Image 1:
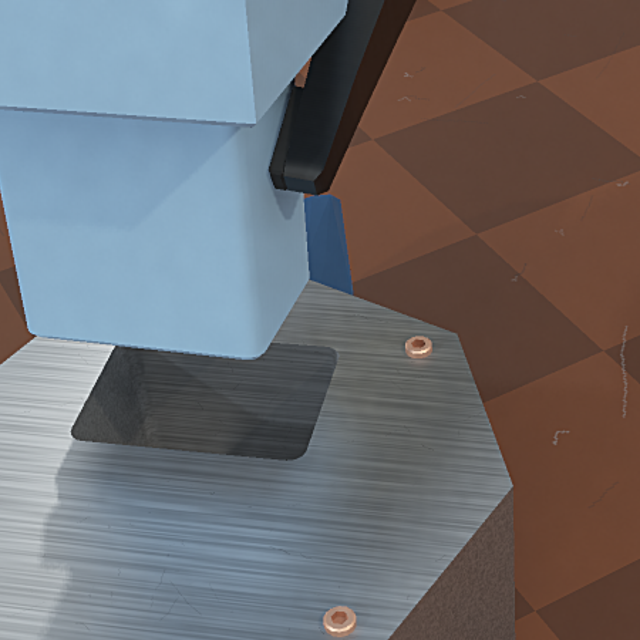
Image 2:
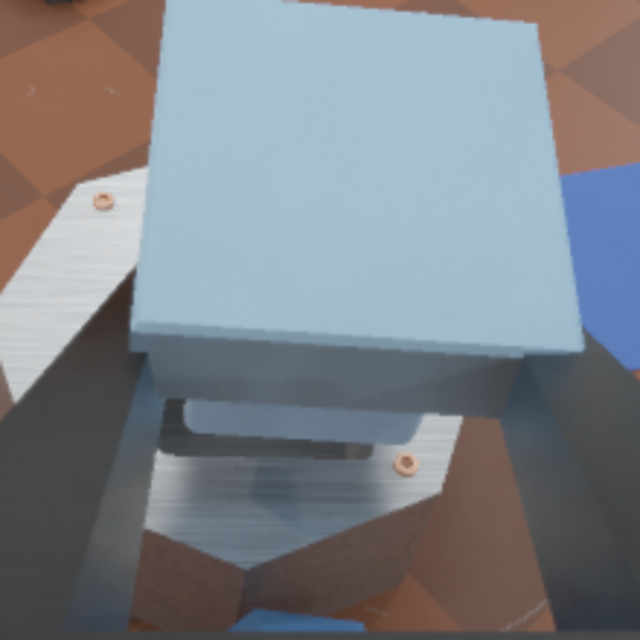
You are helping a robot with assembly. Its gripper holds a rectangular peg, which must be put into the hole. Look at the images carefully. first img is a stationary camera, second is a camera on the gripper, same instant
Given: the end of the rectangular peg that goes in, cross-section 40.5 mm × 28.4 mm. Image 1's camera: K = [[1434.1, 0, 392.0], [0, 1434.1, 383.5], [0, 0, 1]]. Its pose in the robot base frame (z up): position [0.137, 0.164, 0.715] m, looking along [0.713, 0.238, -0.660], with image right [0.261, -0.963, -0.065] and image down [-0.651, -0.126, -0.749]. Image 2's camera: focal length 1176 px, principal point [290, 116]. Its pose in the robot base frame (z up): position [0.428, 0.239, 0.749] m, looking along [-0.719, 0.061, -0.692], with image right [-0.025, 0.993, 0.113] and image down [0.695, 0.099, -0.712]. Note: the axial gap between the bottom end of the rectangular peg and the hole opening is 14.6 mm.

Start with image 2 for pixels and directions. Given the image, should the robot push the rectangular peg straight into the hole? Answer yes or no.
No. Tilt the rectangular peg's upper end 8.2° away from the camera, pivoting on its tip. Roll it 2.3° counterclockwise, as seen from its upper end. Shift the rectangular peg 5.8 mm left and 3.1 mm away from the camera. Then push it straight in.
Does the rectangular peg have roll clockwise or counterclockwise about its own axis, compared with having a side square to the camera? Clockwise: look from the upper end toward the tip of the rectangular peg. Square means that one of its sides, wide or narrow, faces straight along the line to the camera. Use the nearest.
counterclockwise
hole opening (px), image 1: [207, 392]
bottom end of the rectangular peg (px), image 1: [172, 308]
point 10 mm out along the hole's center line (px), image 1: [198, 347]
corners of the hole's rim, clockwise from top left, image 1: [123, 330], [342, 348], [302, 462], [65, 439]
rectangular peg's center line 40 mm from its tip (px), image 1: [142, 79]
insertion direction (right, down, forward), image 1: [0.07, 0.75, 0.66]
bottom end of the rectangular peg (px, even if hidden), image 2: [300, 366]
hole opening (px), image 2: [264, 390]
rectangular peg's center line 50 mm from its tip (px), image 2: [341, 219]
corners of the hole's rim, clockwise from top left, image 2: [160, 325], [362, 331], [375, 460], [154, 455]
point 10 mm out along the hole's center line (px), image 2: [269, 360]
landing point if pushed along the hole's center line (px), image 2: [291, 410]
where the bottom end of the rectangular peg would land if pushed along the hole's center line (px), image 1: [186, 374]
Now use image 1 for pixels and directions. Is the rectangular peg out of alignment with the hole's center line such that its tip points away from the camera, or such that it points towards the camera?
towards
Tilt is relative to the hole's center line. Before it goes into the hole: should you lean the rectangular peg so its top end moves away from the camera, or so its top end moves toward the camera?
toward
